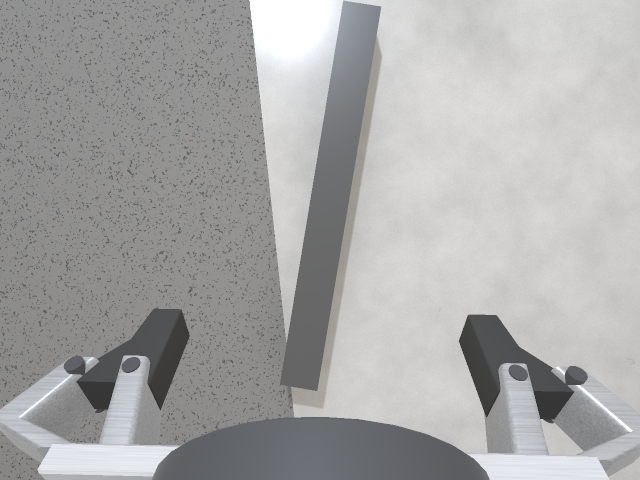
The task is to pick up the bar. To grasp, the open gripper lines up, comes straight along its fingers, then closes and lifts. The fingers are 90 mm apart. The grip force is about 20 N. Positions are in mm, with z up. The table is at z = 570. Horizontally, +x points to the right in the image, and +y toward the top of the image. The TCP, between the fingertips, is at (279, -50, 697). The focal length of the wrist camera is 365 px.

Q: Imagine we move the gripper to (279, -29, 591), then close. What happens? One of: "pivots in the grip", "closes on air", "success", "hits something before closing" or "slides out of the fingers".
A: success

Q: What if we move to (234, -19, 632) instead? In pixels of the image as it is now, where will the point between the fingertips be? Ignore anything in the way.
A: (235, 232)

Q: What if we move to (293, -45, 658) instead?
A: (356, 292)

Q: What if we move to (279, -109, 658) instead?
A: (324, 437)
